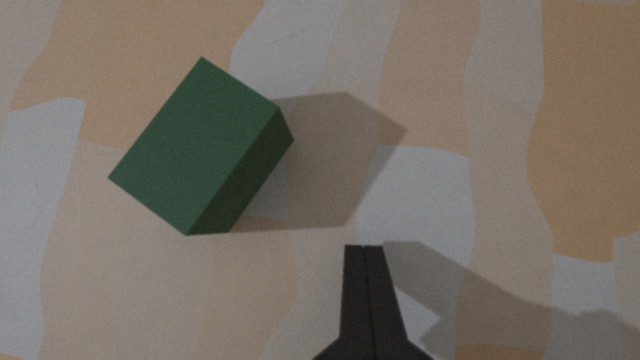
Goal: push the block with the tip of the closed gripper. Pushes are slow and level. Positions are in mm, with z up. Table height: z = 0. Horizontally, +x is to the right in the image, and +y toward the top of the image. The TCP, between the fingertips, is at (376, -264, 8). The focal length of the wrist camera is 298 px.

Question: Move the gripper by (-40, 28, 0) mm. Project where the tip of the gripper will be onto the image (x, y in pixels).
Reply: (244, 171)

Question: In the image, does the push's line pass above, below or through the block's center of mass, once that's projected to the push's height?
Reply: Through it

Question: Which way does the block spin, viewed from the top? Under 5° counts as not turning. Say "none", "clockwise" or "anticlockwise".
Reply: none
